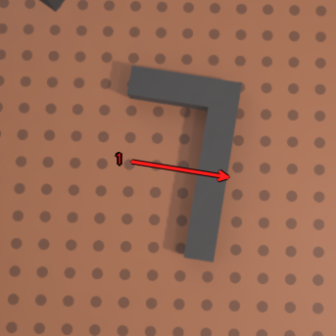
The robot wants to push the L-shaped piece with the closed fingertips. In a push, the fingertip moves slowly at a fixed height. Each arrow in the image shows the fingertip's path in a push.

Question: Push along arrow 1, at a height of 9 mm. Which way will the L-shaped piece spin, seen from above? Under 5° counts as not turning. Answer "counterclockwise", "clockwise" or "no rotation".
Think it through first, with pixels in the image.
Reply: The push goes from (132, 161) to (227, 177).
In the image, it goes mostly right.
The center of mass is at (199, 144).
The push's line passes below the center of mass.
Pushing right, below the center of mass, turns it counterclockwise.
Answer: counterclockwise
